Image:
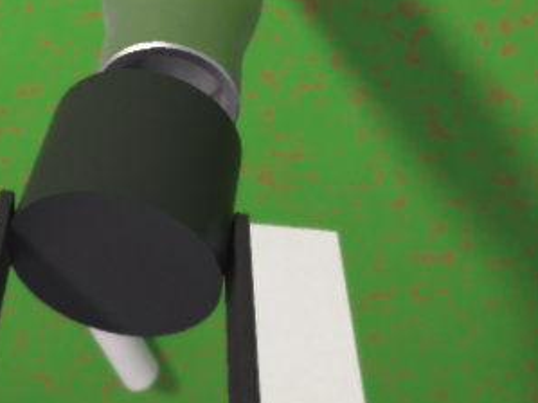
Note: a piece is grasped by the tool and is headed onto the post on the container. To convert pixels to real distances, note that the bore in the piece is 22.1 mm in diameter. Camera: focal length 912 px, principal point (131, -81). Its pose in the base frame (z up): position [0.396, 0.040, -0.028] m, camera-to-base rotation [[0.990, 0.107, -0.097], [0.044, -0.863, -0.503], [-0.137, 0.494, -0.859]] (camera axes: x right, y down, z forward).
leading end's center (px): (146, 140)
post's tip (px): (164, 104)
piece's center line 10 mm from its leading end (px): (130, 200)
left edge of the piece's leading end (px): (54, 118)
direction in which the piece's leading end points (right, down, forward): [0.21, -0.53, 0.82]
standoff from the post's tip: 8.1 mm
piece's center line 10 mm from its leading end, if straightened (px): (136, 197)

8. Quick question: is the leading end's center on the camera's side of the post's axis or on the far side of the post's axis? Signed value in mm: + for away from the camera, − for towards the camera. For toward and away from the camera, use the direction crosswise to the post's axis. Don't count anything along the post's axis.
-0.6

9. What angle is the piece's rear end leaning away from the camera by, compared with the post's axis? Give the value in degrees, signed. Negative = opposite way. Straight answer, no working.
+4

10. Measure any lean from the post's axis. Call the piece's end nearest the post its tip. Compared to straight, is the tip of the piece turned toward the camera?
Yes

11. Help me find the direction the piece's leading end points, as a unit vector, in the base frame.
[0.07, 0.06, -1.00]

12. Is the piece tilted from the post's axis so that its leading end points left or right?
right

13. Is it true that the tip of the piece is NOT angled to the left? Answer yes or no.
yes

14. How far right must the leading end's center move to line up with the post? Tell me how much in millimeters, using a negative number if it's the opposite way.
+1.6

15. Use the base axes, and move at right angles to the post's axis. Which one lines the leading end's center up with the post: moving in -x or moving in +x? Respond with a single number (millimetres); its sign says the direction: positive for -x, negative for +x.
-1.6

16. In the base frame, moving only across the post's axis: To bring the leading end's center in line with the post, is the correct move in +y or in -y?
-y
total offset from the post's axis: 1.7 mm
